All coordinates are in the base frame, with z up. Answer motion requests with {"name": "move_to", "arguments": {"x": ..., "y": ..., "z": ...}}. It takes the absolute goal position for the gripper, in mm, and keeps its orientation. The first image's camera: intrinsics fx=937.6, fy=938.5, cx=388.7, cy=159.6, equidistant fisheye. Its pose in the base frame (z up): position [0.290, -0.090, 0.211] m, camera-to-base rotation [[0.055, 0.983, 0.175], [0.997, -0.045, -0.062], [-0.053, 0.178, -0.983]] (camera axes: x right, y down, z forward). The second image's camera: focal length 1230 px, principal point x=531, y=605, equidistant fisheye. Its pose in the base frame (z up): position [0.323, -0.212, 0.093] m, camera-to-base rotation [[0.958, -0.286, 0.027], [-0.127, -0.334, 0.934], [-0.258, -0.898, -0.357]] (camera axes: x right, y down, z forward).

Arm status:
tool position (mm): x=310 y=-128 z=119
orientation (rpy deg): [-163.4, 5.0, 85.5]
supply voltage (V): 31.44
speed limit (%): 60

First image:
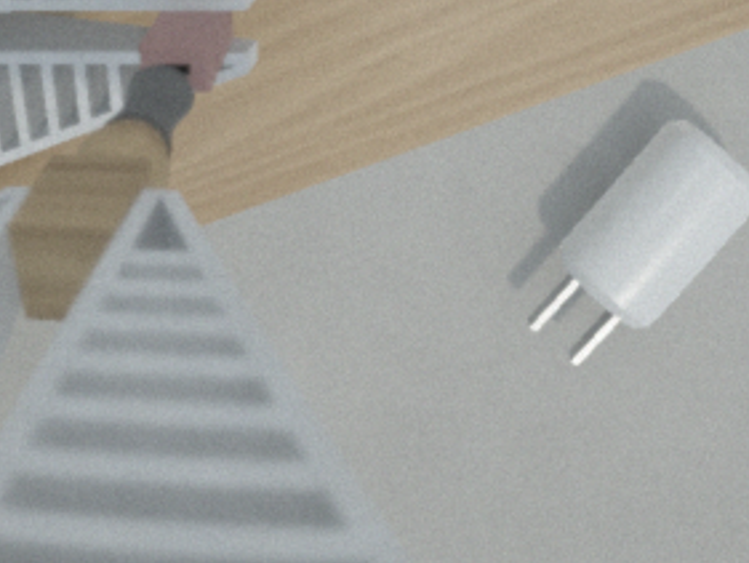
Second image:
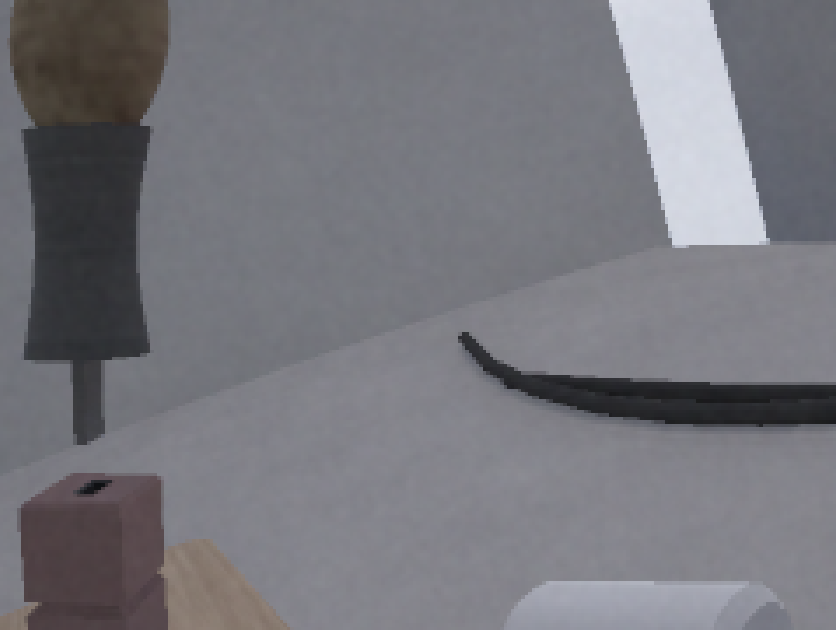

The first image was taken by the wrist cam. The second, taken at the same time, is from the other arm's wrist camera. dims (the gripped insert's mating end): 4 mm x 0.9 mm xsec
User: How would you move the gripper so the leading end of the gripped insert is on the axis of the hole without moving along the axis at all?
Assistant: {"name": "move_to", "arguments": {"x": 310, "y": -128, "z": 119}}

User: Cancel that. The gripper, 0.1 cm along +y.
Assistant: {"name": "move_to", "arguments": {"x": 310, "y": -127, "z": 119}}
